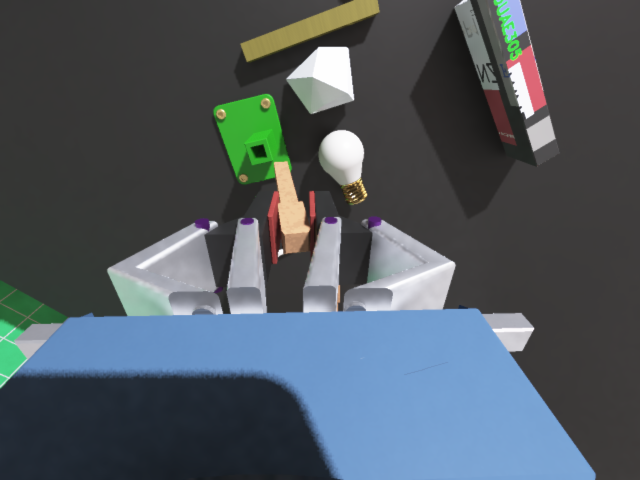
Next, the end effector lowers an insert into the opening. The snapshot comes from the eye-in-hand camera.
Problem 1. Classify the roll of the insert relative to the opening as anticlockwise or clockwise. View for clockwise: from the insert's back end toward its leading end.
Clockwise
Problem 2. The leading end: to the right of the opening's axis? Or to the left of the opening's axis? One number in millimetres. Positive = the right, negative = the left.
13.1
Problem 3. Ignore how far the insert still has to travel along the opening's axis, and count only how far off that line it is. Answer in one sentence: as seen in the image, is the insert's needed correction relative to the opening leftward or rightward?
Its needed correction is leftward.
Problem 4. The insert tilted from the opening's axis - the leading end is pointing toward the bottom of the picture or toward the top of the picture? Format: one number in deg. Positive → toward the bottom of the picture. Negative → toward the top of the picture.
-6.7
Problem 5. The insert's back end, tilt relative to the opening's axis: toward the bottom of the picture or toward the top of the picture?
Down
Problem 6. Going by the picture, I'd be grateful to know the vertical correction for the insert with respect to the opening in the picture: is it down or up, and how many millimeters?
Up, 8.4 mm
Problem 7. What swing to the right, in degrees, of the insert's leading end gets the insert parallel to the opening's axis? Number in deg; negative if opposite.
8.0
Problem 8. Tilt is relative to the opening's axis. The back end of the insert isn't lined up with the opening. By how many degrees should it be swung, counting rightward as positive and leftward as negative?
-8.0°
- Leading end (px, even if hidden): (280, 168)
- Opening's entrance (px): (258, 152)
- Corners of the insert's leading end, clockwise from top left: (274, 162), (286, 162), (287, 173), (275, 174)
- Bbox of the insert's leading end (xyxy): [274, 162, 287, 174]
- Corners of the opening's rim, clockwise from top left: (250, 147), (263, 144), (267, 157), (254, 160)
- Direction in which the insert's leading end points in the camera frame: [-0.19, -0.57, 0.80]
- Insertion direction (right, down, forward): [-0.05, -0.48, 0.87]
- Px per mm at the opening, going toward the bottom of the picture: 1.7
